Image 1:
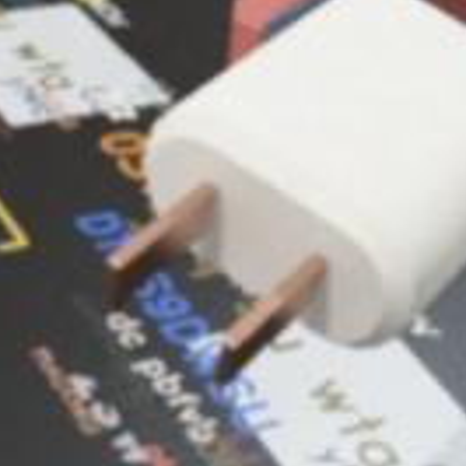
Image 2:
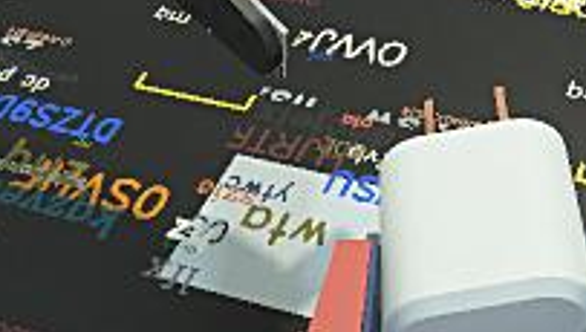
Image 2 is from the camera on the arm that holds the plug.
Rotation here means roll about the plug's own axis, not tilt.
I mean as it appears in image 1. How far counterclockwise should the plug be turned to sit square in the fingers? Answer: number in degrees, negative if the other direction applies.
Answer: 9.1
